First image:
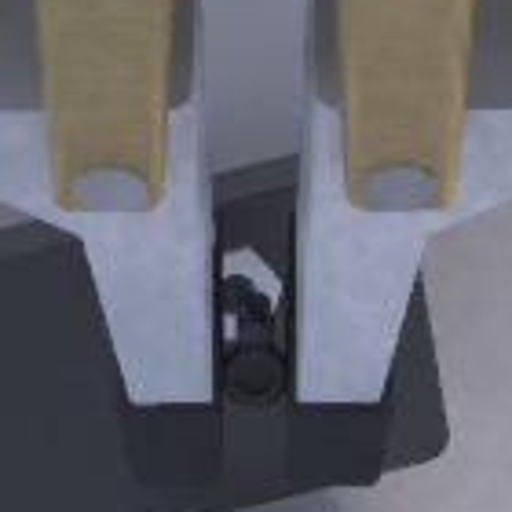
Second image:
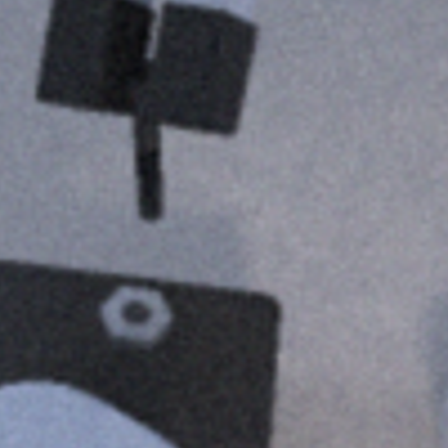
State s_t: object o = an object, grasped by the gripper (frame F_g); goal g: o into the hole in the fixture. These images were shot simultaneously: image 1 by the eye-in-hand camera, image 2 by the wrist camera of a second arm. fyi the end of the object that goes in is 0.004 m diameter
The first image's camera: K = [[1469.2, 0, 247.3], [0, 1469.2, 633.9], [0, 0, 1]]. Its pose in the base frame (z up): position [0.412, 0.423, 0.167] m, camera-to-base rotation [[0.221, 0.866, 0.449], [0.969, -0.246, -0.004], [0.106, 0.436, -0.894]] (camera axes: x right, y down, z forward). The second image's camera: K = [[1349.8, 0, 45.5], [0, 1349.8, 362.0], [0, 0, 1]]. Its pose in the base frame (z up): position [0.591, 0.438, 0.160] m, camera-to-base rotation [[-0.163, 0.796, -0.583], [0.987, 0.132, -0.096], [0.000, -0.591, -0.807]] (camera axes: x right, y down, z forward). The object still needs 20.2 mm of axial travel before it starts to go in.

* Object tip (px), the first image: (254, 307)
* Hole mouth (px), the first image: (236, 295)
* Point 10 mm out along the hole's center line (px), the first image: (245, 315)
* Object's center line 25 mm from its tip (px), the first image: (254, 372)
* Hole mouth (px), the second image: (136, 313)
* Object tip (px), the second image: (151, 213)
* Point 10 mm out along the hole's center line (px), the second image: (139, 272)
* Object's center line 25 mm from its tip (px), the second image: (143, 82)
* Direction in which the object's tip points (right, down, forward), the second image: [0.10, 0.62, 0.78]
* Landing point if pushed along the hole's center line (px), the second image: (143, 298)
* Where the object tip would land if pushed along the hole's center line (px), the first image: (236, 267)
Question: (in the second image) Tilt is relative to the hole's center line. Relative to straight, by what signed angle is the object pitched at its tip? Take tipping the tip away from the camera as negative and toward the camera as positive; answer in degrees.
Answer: +2°
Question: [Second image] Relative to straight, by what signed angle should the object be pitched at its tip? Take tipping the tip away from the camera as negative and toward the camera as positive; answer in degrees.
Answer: -2°
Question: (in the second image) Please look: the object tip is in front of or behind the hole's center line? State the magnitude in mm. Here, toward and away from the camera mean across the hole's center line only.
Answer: Behind, 3.2 mm
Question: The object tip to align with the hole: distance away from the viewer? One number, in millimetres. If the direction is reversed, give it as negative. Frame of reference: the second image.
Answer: -3.2
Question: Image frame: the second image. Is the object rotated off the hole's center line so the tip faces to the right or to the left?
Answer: Right
